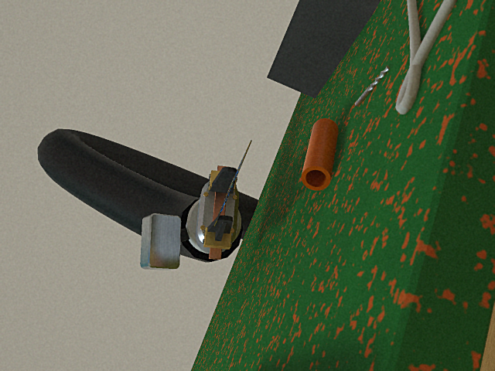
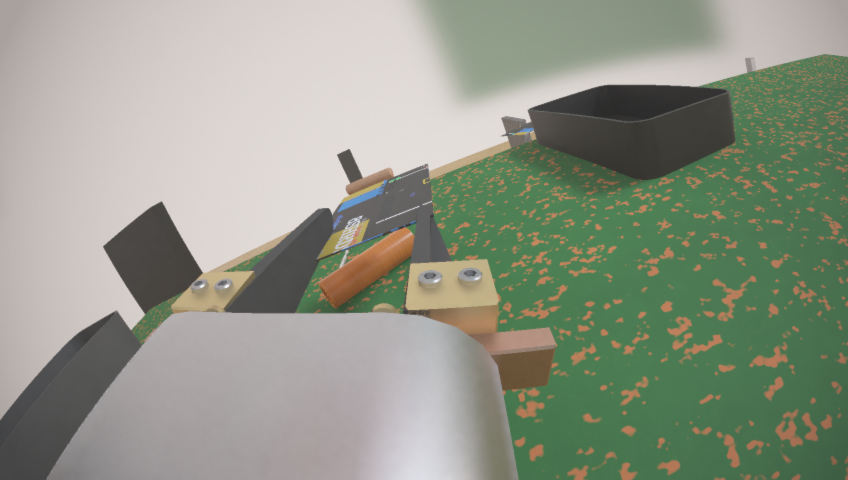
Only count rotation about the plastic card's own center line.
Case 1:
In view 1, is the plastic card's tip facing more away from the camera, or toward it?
Toward

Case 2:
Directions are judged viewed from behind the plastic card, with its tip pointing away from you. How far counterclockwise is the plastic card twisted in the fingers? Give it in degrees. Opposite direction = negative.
+17
